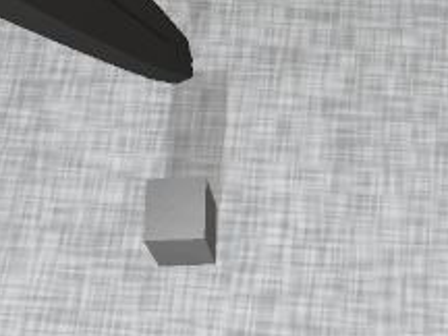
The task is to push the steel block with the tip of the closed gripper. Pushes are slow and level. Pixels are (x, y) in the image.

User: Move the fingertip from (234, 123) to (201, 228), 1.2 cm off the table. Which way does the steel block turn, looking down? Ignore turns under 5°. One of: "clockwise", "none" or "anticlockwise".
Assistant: clockwise
